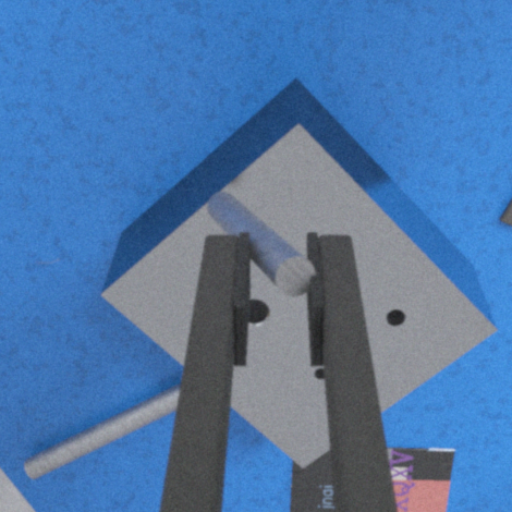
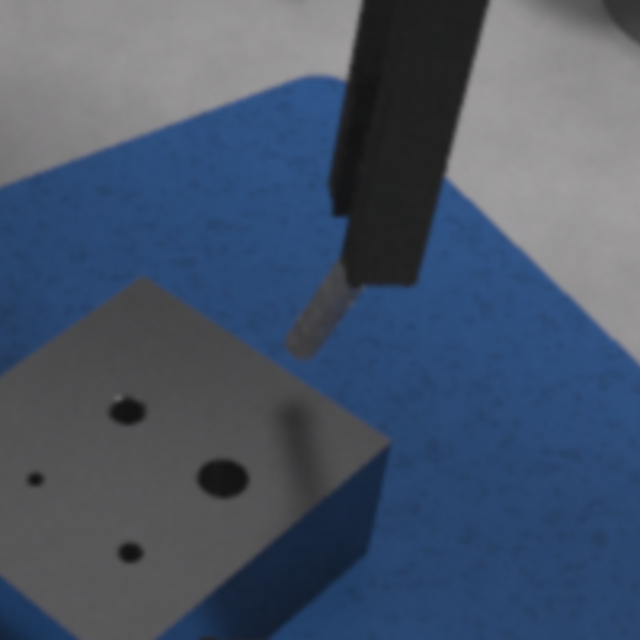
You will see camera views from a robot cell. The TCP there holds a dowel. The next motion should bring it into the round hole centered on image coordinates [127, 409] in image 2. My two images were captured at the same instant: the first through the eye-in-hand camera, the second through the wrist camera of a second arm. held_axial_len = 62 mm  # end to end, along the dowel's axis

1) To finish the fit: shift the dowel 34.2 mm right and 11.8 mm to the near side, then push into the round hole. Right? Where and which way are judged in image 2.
No. That move goes the wrong way. Tilt the dowel's tail end 15° left and 14° to the far side, pivoting on its tip. Shift the dowel 34.2 mm left and 11.8 mm to the near side. Then slide it straight in.
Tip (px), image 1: (222,206)
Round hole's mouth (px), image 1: (254,312)
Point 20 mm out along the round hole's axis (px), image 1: (252,356)
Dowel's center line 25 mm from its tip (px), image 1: (246,229)
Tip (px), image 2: (301,344)
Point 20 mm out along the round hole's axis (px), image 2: (129,339)
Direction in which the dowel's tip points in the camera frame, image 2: [-0.20, 0.33, 0.92]
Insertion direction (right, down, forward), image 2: [0.03, 0.58, 0.82]
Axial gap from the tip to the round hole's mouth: 10.0 mm
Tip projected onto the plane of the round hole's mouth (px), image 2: (296,379)
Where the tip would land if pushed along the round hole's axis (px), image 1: (224,189)

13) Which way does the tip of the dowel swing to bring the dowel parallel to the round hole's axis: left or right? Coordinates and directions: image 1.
Right

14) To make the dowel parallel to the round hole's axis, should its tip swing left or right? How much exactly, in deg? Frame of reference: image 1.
14° right

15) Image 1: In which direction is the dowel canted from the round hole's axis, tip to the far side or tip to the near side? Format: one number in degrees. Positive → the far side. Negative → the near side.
15

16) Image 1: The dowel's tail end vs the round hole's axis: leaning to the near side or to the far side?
Near side

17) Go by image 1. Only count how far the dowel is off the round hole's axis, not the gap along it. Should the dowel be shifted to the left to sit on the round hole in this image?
No

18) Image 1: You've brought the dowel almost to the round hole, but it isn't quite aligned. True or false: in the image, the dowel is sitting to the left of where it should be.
True
